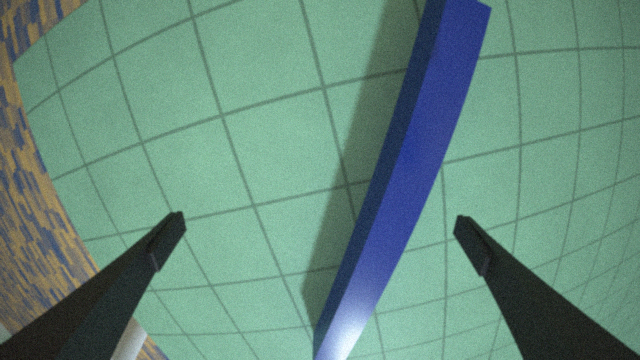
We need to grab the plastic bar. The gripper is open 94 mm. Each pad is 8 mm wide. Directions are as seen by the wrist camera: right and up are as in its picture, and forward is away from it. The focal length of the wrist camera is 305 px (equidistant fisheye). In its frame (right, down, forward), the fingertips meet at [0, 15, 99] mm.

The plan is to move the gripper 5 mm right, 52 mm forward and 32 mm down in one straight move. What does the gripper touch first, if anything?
Nothing
